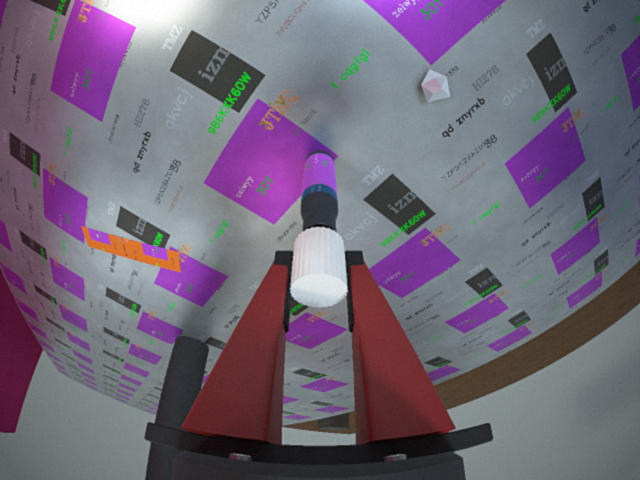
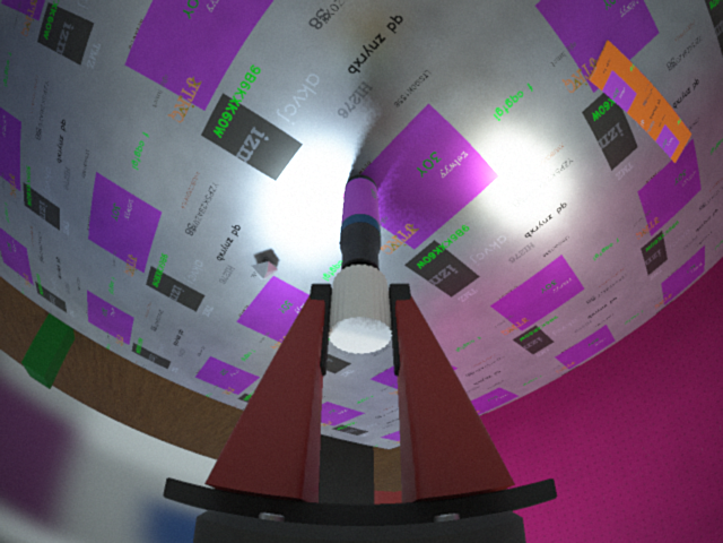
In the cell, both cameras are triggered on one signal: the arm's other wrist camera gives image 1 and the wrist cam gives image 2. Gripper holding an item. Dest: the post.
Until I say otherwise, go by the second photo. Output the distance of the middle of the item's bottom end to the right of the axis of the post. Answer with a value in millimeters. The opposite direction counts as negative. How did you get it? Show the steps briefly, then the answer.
Leading end at x=360, y=285, post at x=360, y=273
Gap along the axis ≈ 6.3 mm
Pushed straight on, it lands at x=360, y=274
Its miss has a component of 0.1 px right
Scale that way ≈ 2.47 px/mm
Offset = 0.1 / 2.47 = 0.0 mm
Final answer: 0.0
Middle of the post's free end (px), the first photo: x=319, y=236
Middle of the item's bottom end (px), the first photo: x=319, y=245
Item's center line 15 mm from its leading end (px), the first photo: x=319, y=272
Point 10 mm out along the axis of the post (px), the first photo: x=319, y=252
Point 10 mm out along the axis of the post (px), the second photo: x=360, y=291
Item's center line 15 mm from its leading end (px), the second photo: x=360, y=314
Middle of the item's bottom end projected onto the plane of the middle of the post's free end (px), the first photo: x=319, y=235
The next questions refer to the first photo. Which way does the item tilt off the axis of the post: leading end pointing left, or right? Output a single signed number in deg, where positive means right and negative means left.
0
